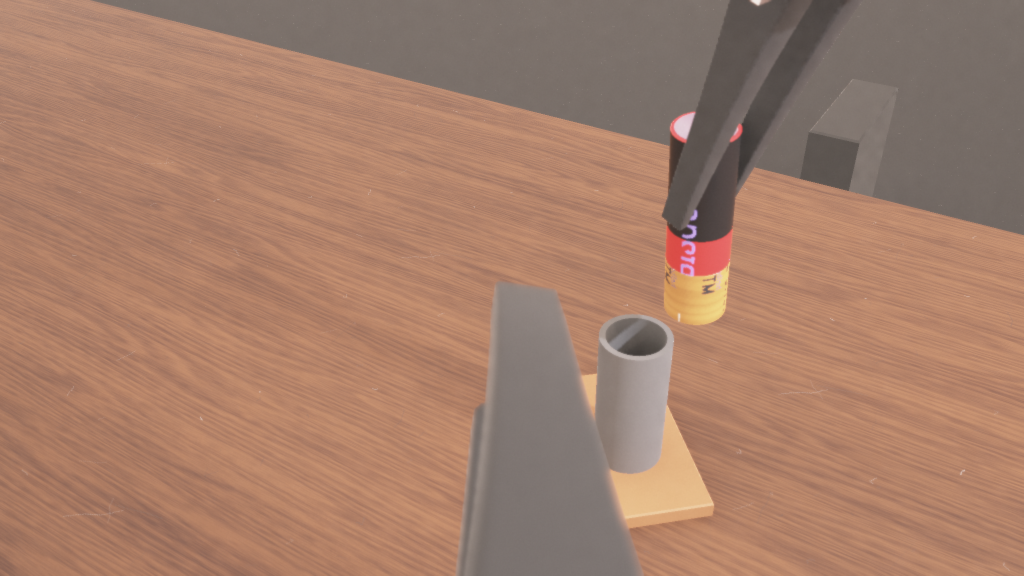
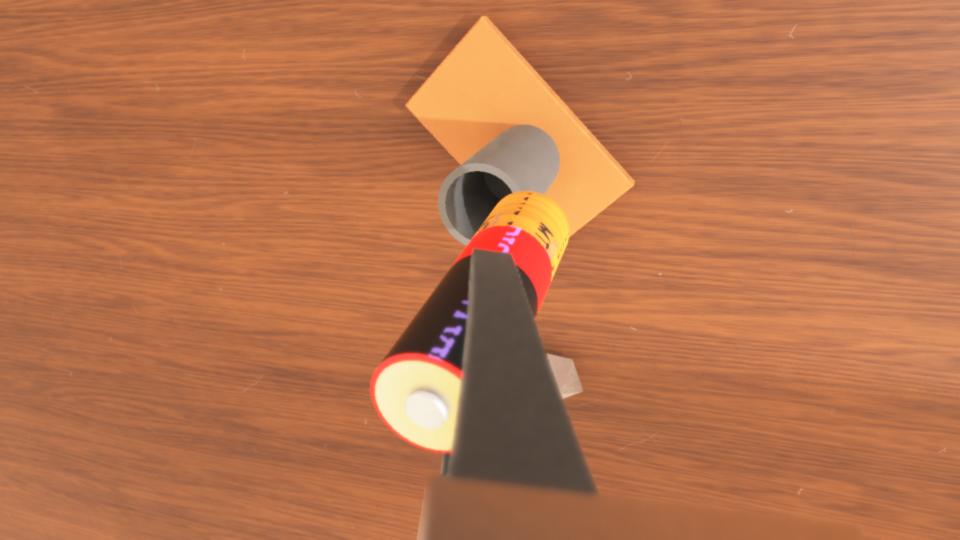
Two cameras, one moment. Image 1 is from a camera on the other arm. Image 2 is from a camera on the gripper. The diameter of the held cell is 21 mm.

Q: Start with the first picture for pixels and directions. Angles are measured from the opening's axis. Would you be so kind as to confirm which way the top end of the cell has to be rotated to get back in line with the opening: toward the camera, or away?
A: Away
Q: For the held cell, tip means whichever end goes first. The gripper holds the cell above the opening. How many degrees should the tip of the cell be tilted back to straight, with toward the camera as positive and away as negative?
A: +4°
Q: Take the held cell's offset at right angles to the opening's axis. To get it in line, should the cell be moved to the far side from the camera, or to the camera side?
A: To the far side from the camera, 5.2 mm.
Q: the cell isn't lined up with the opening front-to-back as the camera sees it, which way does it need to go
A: back, away from the camera
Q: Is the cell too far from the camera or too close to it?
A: Too close to the camera, by 5.2 mm.
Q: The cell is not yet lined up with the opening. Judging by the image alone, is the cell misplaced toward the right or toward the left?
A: Toward the right
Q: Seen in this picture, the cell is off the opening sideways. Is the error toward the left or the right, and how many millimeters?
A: Toward the right, 19.2 mm
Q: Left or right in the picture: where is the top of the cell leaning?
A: Left
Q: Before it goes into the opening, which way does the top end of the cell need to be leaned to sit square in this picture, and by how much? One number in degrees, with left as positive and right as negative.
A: -3°
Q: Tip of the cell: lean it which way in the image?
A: Left
